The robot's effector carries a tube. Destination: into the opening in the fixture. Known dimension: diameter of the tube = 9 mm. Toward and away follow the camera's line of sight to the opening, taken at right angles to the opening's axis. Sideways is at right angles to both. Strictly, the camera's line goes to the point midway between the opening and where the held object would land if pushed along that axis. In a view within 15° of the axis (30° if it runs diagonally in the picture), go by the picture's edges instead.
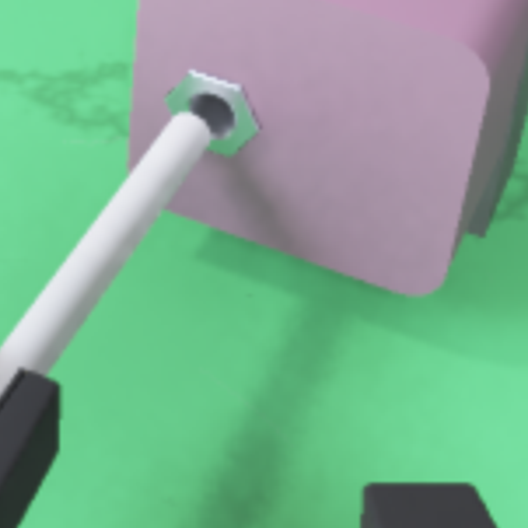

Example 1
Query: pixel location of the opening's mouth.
[210, 116]
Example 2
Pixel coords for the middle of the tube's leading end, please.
[190, 132]
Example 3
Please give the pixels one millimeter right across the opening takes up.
4.9
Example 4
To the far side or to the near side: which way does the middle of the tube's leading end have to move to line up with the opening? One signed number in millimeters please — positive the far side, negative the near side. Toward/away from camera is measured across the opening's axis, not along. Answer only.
-3
